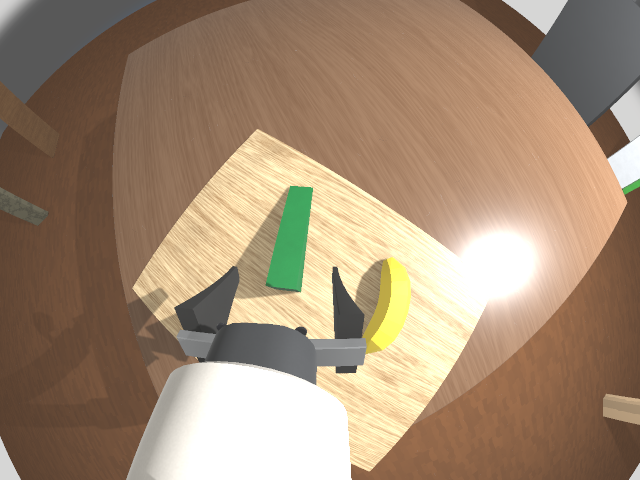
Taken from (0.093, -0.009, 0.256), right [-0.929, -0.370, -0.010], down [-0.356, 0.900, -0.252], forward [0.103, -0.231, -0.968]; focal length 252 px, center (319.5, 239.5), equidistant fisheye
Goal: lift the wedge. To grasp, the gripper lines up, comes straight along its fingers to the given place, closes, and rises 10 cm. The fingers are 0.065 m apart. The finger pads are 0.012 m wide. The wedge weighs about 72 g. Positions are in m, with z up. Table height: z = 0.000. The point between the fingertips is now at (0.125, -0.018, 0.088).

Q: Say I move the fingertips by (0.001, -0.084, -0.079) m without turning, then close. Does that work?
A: No

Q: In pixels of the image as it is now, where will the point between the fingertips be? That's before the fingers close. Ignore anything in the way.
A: (326, 208)

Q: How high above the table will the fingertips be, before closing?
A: 0.009 m
